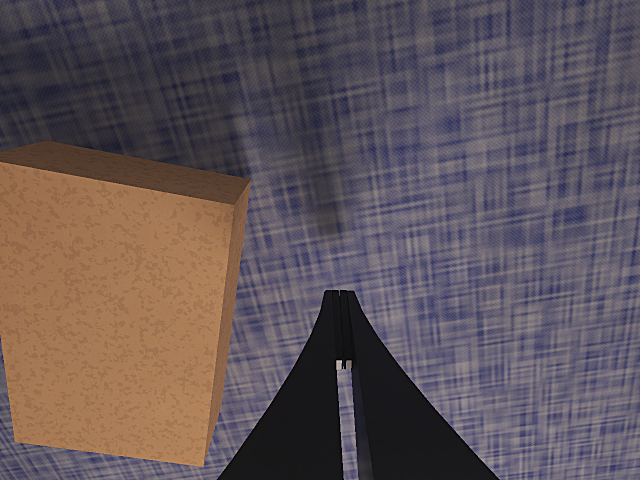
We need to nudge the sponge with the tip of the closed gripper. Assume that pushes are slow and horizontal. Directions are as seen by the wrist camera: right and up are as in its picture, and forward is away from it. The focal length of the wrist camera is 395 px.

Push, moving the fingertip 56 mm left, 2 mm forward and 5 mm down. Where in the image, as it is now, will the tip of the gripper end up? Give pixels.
(175, 308)

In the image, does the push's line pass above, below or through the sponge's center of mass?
Through it

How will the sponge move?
It slides along with almost no turn.

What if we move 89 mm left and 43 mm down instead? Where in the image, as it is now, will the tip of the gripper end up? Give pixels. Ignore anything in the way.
(74, 422)

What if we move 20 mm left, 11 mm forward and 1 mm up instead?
(282, 288)

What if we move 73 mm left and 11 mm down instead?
(122, 326)
